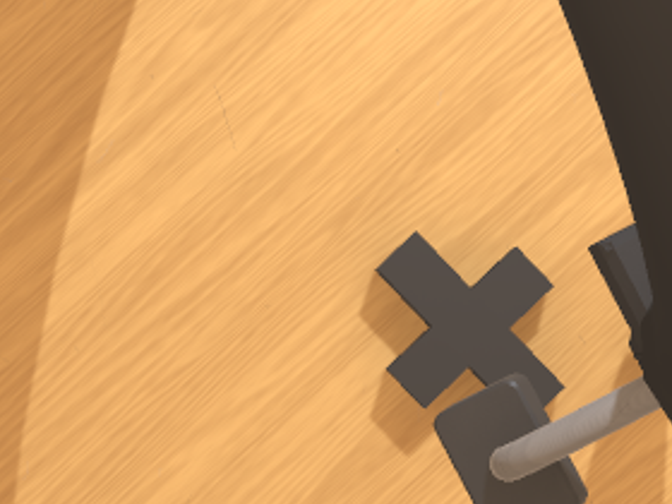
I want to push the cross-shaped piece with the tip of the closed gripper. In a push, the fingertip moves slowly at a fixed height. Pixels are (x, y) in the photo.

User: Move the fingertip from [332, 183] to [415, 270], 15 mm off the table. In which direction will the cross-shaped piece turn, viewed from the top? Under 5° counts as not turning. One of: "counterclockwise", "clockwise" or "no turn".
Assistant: no turn
